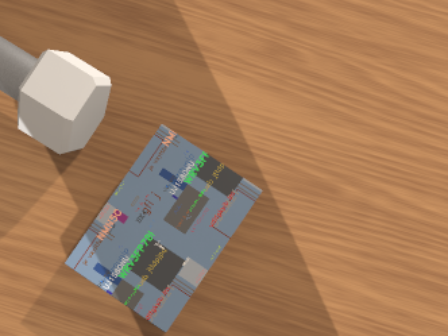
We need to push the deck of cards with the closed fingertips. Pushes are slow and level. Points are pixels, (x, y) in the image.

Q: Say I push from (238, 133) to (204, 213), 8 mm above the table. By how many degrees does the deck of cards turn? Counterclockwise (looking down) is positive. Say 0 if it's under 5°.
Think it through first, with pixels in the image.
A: In the image, it goes mostly down.
The center of mass is at (163, 230).
The push's line passes right of the center of mass.
Pushing down, right of the center of mass, turns it clockwise.
Answer: -14
